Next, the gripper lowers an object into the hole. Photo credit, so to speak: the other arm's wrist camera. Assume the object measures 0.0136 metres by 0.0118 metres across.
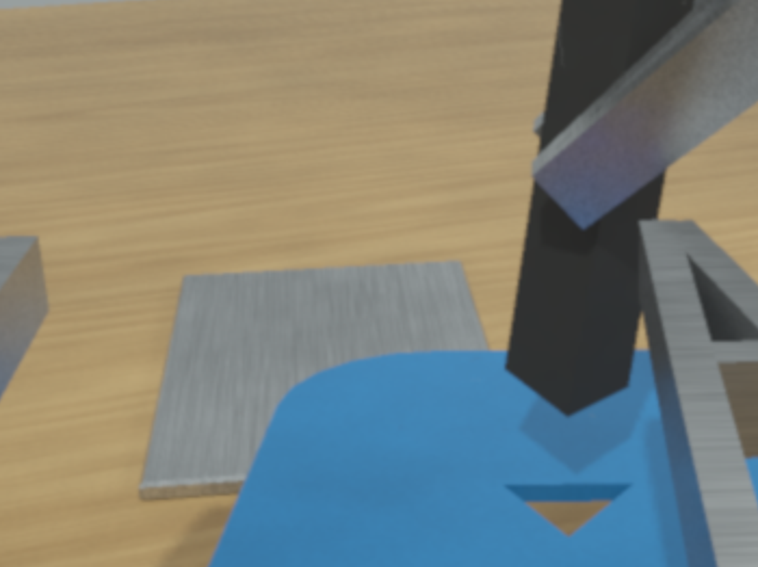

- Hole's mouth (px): x=568, y=501
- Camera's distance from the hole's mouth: 17.9 cm
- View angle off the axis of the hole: 64°
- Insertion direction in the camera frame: [0.01, 0.96, 0.30]
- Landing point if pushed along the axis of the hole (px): x=567, y=501
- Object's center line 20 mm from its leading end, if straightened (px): x=565, y=209
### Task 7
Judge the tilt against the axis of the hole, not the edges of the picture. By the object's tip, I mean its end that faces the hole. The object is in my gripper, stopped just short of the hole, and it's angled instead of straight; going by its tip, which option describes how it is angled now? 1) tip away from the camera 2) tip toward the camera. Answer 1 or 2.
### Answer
2
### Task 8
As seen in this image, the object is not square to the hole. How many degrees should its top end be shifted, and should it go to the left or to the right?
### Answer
9 degrees, to the left
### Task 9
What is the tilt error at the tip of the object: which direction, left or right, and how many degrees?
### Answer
Left, 9°
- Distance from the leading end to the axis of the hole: 0.2 mm
